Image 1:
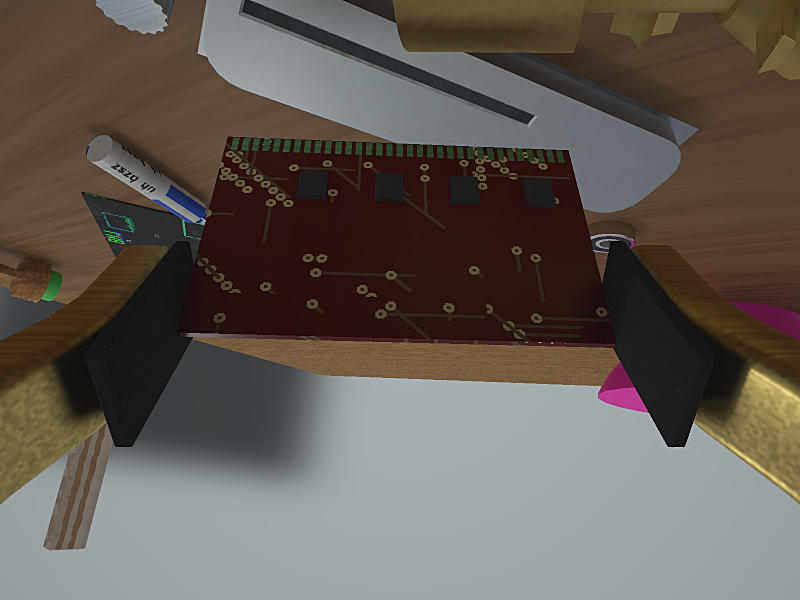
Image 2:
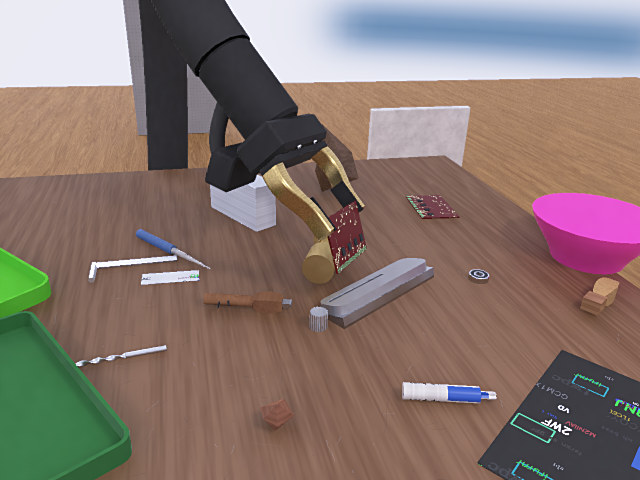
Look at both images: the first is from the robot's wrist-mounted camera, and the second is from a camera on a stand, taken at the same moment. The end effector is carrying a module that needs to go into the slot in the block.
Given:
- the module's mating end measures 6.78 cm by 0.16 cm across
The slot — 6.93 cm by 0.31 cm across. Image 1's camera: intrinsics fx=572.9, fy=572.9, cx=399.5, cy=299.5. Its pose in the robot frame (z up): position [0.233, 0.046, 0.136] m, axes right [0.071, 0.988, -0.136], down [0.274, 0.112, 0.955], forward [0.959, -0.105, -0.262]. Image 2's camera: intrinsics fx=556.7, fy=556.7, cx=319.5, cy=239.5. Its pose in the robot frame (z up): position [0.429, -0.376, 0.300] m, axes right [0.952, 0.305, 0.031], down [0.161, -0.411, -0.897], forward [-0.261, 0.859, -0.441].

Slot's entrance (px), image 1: (400, 69)
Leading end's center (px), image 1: (400, 146)
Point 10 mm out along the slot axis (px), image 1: (400, 100)
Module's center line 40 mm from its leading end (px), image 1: (400, 312)
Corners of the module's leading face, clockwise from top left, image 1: (234, 136), (562, 149), (559, 155), (236, 142)
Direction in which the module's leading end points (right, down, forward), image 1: [0.00, -0.82, 0.57]
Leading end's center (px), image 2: (352, 260)
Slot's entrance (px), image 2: (357, 286)
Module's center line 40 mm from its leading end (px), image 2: (342, 215)
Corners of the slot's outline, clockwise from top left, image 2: (327, 301), (381, 273), (384, 273), (330, 301)
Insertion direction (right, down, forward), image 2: [0.18, 0.96, 0.23]
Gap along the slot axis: 23 mm
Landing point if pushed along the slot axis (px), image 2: (357, 286)
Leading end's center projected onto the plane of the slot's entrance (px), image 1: (401, 70)
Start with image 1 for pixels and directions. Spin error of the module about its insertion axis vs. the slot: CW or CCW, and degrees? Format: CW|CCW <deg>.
CCW 21.5
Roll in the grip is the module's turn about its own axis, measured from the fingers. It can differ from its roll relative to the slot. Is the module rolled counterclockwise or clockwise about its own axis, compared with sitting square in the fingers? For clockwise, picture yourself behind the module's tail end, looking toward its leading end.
Clockwise
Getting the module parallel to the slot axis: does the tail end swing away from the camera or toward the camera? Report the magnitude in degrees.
Away, 3.6°
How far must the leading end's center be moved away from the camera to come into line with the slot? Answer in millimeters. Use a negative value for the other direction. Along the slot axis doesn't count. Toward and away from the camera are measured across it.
0
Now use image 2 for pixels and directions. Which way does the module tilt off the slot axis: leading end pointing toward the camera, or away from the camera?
Toward
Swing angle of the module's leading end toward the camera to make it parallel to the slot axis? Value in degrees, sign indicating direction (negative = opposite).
-2.0
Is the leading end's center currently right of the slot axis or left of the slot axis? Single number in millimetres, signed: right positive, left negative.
0
